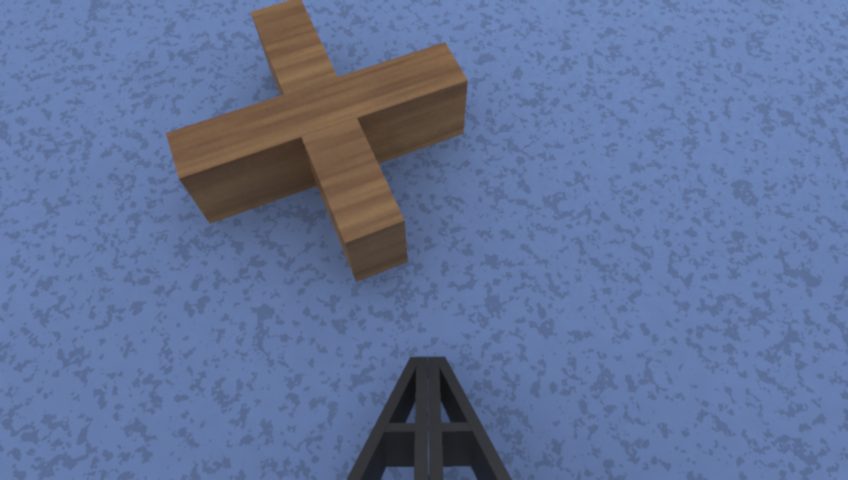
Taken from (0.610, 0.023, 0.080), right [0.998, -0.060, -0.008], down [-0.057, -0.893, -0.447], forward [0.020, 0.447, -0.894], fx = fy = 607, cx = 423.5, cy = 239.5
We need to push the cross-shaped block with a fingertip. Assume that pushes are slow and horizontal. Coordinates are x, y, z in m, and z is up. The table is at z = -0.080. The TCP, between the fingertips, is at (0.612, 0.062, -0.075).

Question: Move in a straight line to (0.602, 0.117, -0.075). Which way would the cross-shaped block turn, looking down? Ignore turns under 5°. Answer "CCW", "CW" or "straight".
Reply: CCW
